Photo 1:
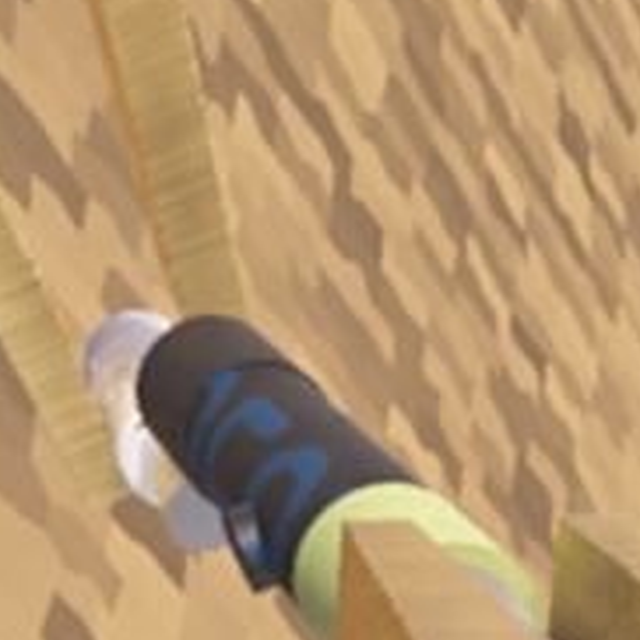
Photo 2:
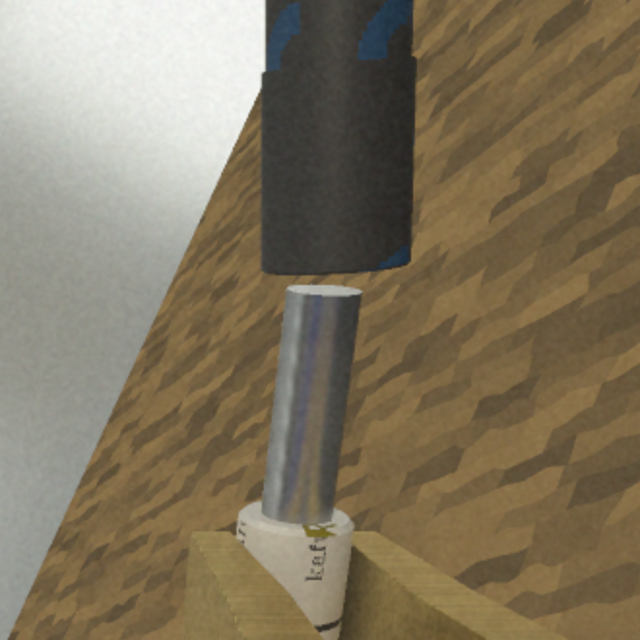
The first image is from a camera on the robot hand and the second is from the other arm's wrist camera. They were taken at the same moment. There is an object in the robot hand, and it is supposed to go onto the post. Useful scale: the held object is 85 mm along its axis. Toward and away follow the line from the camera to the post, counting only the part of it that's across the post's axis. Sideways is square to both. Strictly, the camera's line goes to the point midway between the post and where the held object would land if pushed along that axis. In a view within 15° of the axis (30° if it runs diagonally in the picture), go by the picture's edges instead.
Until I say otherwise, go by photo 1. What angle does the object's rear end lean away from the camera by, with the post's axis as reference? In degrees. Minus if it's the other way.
5
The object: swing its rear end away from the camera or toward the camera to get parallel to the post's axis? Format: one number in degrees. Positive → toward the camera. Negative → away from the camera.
5
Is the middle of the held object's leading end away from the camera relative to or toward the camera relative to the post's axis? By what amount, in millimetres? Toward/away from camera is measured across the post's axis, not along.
Toward, 11 mm
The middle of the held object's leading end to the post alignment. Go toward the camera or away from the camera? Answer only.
Away
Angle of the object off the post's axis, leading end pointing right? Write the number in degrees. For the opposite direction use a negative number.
-4
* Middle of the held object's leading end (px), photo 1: (206, 385)
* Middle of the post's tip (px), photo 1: (207, 513)
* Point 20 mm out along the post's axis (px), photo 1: (238, 576)
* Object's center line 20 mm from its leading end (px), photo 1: (265, 446)
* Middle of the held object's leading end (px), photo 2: (334, 268)
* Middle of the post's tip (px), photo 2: (324, 290)
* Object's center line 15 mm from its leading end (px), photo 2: (336, 94)
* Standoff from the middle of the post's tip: 4 mm
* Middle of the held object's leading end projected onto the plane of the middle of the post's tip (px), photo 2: (329, 310)
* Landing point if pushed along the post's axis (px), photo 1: (201, 376)
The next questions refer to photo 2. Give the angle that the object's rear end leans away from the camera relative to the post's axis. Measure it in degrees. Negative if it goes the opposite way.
2
